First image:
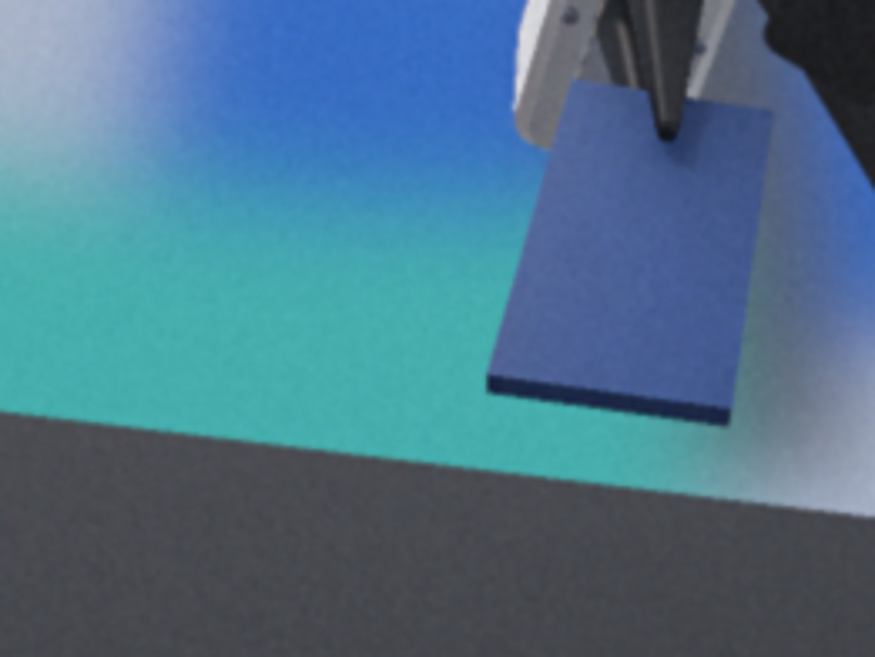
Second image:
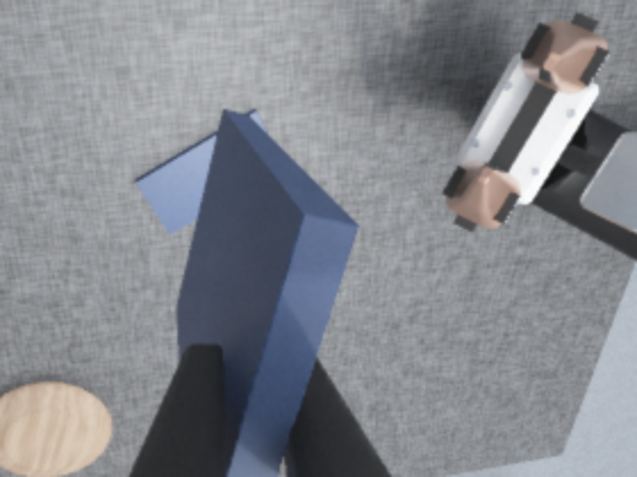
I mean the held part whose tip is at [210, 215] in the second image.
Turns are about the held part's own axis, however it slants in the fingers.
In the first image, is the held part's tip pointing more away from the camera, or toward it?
toward
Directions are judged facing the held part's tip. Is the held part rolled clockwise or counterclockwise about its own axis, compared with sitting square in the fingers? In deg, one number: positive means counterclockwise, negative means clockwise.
11
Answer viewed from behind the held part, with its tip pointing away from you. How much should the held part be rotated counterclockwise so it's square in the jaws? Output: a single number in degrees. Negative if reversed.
11
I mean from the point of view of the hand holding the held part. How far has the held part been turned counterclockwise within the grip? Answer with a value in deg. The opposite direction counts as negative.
-11
